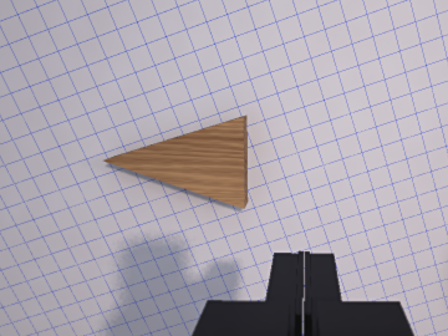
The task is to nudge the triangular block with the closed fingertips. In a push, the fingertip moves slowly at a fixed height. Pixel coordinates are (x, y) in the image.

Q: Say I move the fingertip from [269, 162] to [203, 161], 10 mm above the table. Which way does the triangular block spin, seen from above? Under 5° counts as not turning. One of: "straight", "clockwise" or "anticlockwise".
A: straight
